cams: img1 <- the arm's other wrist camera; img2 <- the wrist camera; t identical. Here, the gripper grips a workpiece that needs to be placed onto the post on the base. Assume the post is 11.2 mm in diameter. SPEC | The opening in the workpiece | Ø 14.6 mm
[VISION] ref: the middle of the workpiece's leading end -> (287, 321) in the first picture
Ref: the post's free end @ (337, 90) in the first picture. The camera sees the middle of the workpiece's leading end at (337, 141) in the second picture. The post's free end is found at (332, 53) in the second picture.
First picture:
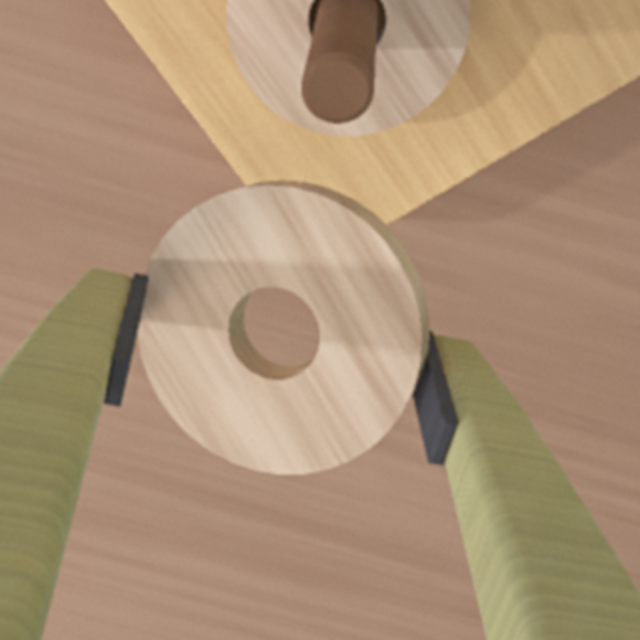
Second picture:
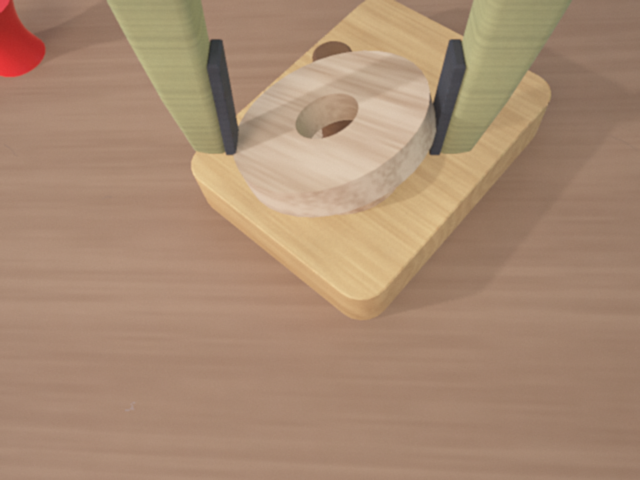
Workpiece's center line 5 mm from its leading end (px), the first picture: (278, 329)
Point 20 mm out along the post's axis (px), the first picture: (330, 136)
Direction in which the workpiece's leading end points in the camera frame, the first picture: [0.29, -0.20, 0.94]
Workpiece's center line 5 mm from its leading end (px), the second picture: (330, 125)
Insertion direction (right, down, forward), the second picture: [0.09, 0.45, 0.89]
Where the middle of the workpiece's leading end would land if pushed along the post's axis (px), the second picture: (339, 163)
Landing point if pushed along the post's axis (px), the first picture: (292, 295)
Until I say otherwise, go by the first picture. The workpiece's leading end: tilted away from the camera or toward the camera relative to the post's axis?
Away
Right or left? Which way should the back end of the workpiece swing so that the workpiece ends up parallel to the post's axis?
Right
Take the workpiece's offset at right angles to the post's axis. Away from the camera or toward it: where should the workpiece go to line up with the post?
Toward it
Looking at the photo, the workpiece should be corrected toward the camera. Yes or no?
Yes
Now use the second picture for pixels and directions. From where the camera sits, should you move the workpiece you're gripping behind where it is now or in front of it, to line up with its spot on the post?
Behind
